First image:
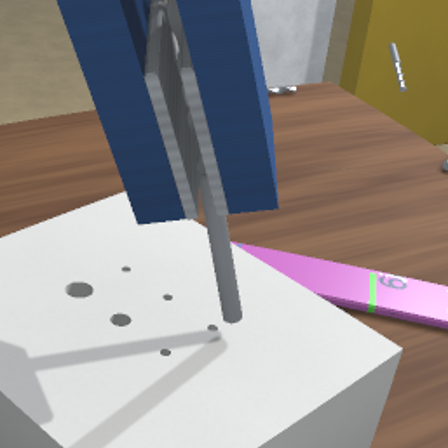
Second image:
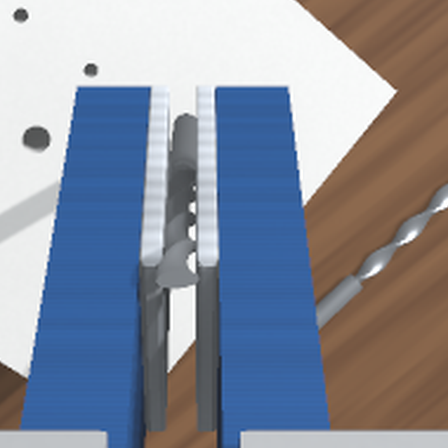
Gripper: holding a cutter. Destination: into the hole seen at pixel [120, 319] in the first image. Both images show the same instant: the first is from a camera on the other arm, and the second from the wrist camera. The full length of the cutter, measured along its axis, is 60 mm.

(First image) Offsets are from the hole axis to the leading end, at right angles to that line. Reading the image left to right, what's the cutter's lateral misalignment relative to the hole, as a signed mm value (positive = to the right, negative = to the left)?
+18.9 mm

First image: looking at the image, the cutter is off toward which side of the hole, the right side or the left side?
the right side

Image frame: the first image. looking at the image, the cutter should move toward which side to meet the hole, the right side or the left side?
the left side

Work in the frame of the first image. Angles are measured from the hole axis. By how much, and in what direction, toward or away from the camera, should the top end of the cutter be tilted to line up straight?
4° toward the camera

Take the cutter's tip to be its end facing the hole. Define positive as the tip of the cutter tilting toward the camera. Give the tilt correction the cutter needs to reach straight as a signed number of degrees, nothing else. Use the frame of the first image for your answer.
-4

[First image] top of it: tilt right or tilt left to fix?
right

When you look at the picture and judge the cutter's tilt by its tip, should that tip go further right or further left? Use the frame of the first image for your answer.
The tip should go further left.
